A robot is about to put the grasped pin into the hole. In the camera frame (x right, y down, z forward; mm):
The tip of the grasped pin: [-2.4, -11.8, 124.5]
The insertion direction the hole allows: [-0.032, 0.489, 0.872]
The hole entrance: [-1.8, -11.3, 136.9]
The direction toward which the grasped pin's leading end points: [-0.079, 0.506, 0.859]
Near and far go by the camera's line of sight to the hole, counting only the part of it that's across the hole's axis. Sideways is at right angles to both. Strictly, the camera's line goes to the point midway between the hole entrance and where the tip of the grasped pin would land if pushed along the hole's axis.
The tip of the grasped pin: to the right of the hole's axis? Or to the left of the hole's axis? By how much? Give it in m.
left, 0.0009 m
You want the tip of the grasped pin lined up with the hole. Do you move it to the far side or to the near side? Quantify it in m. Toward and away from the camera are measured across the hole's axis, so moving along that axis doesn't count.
far side, 0.0056 m
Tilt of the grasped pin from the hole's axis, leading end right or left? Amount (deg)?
left, 3°
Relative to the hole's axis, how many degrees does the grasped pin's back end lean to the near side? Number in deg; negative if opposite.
-1
